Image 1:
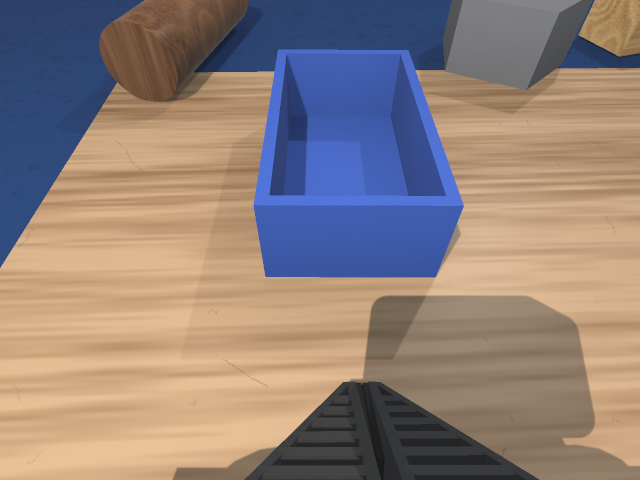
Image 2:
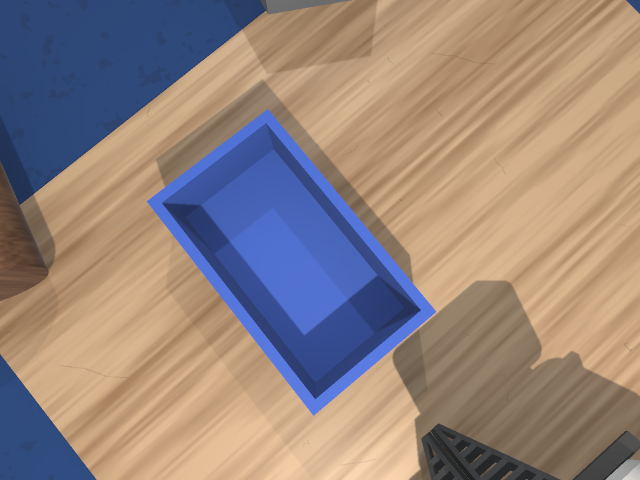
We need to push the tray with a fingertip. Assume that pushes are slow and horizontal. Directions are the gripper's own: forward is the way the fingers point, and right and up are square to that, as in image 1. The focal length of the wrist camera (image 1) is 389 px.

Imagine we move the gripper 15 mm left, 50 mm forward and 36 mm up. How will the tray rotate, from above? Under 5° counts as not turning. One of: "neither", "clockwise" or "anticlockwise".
clockwise

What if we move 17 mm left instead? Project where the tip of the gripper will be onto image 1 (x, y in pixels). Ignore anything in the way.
(296, 398)

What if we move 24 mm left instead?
(268, 398)

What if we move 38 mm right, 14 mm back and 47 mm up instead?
(573, 231)

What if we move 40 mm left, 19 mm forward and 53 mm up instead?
(212, 182)
